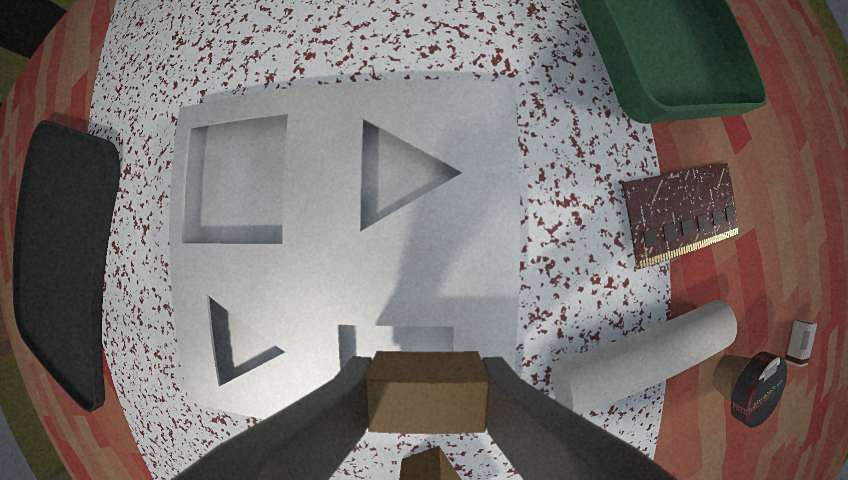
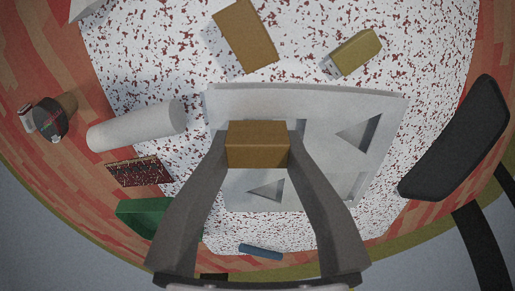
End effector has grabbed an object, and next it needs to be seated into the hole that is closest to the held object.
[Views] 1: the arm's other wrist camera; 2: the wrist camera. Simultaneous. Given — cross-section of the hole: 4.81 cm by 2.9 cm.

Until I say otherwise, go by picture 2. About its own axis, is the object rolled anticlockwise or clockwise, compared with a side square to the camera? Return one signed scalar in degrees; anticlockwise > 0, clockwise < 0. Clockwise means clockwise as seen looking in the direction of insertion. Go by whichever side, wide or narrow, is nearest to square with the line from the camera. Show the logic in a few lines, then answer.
Across its leading end, its midline runs from [231, 131] to [283, 131]
Square to the camera, that would run from [231, 131] to [283, 131]
So it's rolled about 0°
So: 0
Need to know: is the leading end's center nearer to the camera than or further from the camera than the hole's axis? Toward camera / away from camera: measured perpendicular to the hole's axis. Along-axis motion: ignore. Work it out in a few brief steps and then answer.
Picture 2: leading end at [257, 131], hole at [274, 133]
Picture 1: leading end at [427, 375], hole at [395, 359]
Let g be the gap along the axis, d the offset away from picture 2's camera, and s the offset to the right in picture 2
s ≈ -13.0 mm
In picture 2 it looks -3.1 mm out along the axis: 0.61 g + 0.79 d + 0.05 s = -3.1
In picture 1 it looks 3.3 mm out along the axis: 0.38 g - 0.88 d + 0.29 s = 3.3
Solving: g = 4.1 mm, d = -6.3 mm
So: Nearer
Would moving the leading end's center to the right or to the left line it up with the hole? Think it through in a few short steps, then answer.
Leading end at [257, 131], hole at [274, 133]
Gap along the axis ≈ 4.1 mm
Pushed straight in, it lands at [257, 128]
Its miss has a component of 16.7 px to the left
Scale that way ≈ 1.29 px/mm
Offset = 16.7 / 1.29 = 12.9 mm
So: Right
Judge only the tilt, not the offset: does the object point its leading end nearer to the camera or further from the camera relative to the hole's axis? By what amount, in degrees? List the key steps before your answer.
Leading end at [257, 131]
20 mm back along its center line: [257, 149]
If it were straight, that would be at [257, 149]
The difference has a component of 0.0 px nearer to the camera
At about 1.11 px/mm, that's 0.0 / 1.11 = 0.0 mm
Its back end leans asin(0.0 / 20) = 0° that way
So: 0 degrees
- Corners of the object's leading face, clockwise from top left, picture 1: [378, 351], [475, 352], [473, 395], [380, 394]
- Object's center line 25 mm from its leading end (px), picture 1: [426, 404]
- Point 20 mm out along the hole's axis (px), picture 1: [389, 378]
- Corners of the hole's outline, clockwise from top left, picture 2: [243, 118], [306, 118], [301, 147], [244, 147]
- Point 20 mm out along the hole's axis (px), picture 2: [276, 150]
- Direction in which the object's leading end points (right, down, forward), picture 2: [0.00, -0.65, 0.76]
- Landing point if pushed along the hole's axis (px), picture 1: [427, 371]
